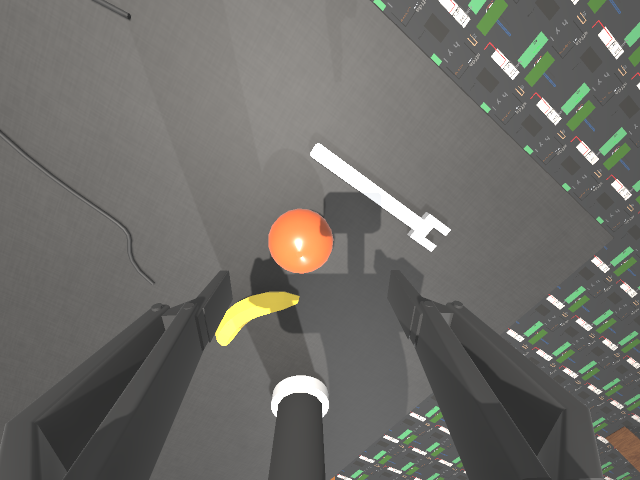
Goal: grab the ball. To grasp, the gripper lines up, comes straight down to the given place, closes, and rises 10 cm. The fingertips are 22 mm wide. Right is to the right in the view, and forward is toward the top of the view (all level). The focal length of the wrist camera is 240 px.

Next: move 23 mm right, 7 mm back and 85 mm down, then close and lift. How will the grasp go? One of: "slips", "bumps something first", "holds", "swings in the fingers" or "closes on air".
bumps something first

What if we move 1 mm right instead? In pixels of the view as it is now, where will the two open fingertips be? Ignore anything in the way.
(233, 285) and (390, 284)

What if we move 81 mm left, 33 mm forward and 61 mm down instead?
(151, 215) and (279, 215)

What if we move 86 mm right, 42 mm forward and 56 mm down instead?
(349, 203) and (474, 204)

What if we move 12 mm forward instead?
(228, 269) and (390, 269)
